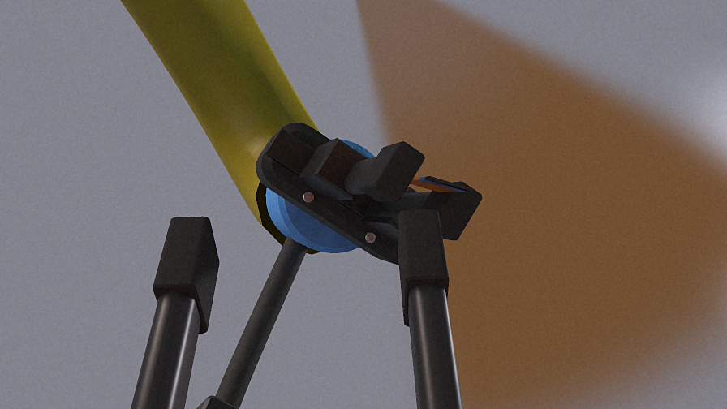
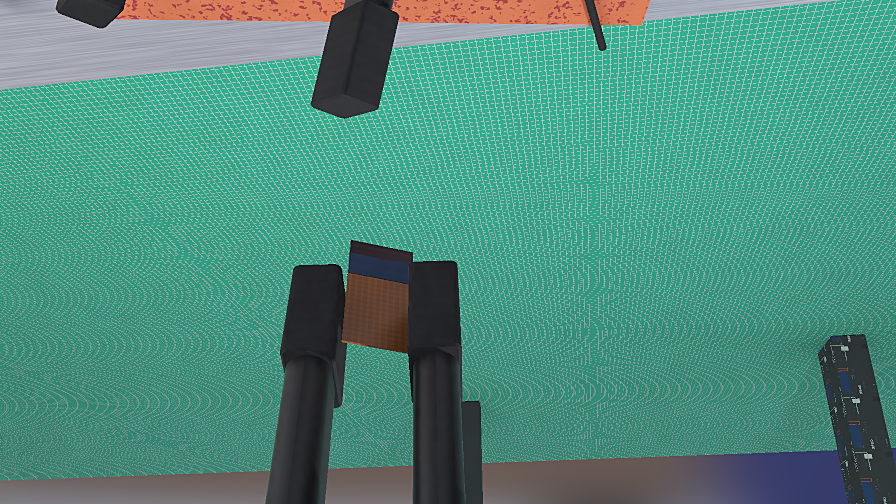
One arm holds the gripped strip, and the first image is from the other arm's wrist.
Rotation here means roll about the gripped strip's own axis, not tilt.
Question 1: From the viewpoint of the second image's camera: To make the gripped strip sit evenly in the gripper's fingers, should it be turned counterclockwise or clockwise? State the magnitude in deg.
counterclockwise, 18°
